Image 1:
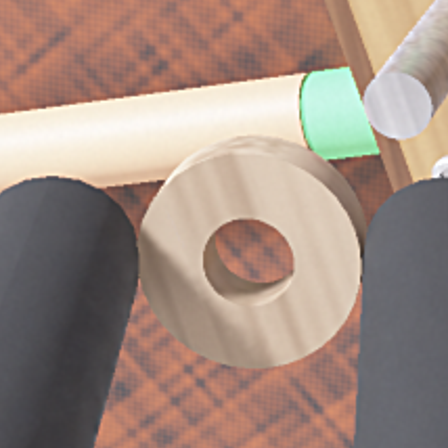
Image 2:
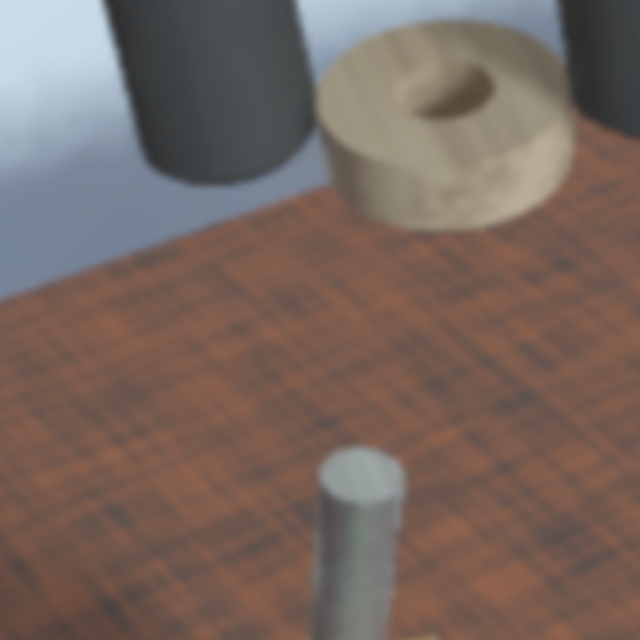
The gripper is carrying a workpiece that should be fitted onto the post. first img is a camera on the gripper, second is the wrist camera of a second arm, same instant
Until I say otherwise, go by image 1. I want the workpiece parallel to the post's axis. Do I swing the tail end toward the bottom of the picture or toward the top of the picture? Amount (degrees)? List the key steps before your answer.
Leading end at (259, 240)
10 mm back along its center line: (240, 277)
If it were straight, that would be at (223, 286)
The difference has a component of 10.2 px toward the top of the picture
At about 10.98 px/mm, that's 10.2 / 10.98 = 0.9 mm
Its tail end leans asin(0.9 / 10) = 5° that way, so its leading end points toward the bottom of the picture
Answer: down, 5 degrees
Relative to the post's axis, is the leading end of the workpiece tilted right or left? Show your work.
Leading end at (259, 240)
10 mm back along its center line: (240, 277)
If it were straight, that would be at (223, 286)
The difference has a component of 17.1 px right
At about 11.56 px/mm, that's 17.1 / 11.56 = 1.5 mm
Its tail end leans asin(1.5 / 10) = 9° that way, so its leading end points left
Answer: left
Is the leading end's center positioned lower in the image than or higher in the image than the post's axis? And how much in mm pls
lower, 1.6 mm
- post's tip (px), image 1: (397, 105)
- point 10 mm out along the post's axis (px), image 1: (372, 140)
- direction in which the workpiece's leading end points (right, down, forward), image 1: [0.08, -0.30, 0.95]
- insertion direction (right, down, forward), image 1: [0.22, -0.37, 0.90]
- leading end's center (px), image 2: (448, 154)
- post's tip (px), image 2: (362, 475)
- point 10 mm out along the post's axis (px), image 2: (370, 383)
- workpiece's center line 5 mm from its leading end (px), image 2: (444, 101)
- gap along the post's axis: 31.7 mm
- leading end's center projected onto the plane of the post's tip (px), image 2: (414, 468)
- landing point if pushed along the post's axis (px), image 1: (354, 117)
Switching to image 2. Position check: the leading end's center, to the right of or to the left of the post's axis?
right
